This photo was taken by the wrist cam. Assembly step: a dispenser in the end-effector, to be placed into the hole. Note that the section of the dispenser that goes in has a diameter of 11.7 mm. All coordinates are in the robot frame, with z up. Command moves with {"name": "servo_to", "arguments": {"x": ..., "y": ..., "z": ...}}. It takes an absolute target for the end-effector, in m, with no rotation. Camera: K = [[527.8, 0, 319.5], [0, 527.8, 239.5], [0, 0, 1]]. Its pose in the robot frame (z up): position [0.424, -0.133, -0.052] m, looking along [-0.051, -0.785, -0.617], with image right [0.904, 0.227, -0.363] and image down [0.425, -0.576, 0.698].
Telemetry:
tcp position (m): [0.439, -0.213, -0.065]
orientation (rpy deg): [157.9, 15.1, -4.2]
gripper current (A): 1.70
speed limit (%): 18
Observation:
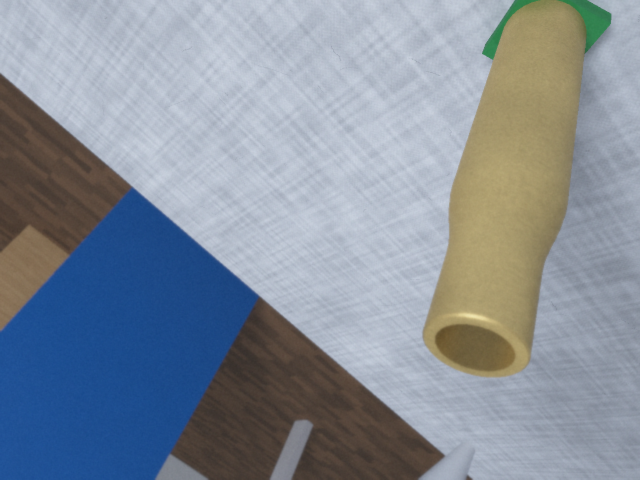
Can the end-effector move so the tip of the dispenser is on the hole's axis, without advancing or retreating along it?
{"name": "servo_to", "arguments": {"x": 0.439, "y": -0.219, "z": -0.065}}
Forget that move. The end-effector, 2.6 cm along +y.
{"name": "servo_to", "arguments": {"x": 0.439, "y": -0.187, "z": -0.065}}
